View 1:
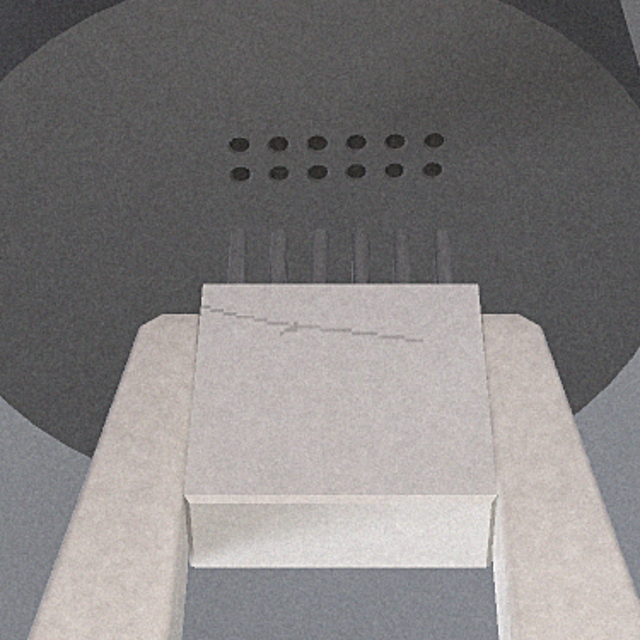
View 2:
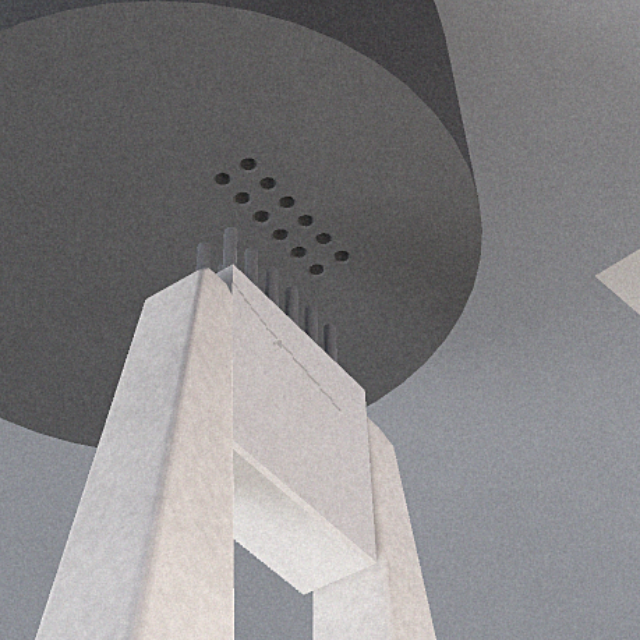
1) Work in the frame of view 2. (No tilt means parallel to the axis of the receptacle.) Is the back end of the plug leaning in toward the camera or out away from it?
toward

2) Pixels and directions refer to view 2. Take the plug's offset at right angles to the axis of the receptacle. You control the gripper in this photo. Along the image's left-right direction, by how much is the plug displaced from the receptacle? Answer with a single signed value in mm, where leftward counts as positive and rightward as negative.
+1.4 mm

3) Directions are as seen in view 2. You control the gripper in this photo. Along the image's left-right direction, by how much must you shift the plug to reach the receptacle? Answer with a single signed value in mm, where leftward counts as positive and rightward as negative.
-1.4 mm

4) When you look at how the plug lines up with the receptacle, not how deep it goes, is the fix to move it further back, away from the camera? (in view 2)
No

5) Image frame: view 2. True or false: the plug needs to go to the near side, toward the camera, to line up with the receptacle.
True
